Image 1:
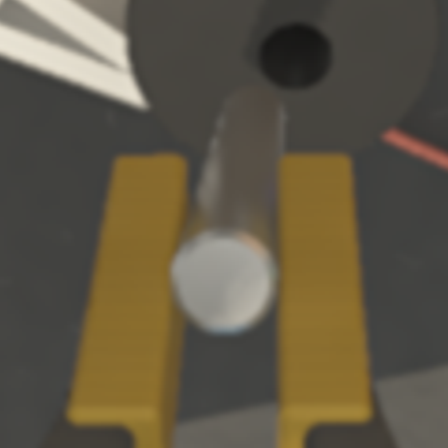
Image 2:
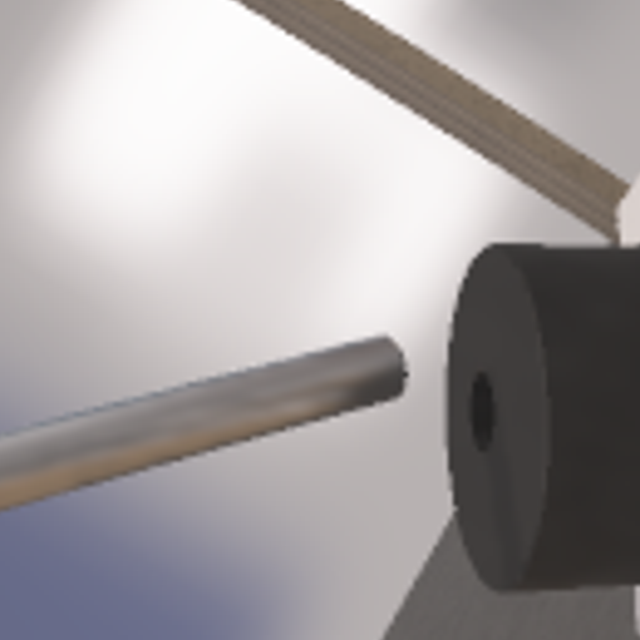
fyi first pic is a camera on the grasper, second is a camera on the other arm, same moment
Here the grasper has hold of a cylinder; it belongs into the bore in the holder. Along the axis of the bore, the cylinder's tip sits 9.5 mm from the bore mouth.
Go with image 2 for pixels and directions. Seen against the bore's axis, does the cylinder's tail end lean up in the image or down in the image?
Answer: down
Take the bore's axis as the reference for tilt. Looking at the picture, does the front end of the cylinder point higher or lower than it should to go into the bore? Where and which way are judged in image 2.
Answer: higher
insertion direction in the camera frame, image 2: [0.95, -0.04, 0.31]
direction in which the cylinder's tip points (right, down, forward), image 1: [0.02, -0.14, 0.99]
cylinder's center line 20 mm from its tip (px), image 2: (201, 416)
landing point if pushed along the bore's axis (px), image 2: (488, 364)
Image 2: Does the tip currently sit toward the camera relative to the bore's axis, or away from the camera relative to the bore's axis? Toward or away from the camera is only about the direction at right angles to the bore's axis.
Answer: toward
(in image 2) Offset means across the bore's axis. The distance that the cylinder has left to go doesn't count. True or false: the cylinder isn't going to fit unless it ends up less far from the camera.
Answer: False
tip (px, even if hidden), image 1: (253, 115)
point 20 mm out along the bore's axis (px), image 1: (310, 156)
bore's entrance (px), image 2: (482, 412)
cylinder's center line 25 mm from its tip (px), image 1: (245, 160)
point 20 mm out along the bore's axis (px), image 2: (277, 417)
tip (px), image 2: (391, 365)
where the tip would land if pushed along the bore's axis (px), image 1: (249, 71)
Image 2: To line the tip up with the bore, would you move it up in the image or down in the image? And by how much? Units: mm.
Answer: down, 4.5 mm
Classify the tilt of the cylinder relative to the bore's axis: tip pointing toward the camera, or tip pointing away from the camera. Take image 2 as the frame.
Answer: away
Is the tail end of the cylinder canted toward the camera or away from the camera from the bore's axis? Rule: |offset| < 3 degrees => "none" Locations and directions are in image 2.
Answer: toward
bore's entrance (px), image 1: (295, 57)
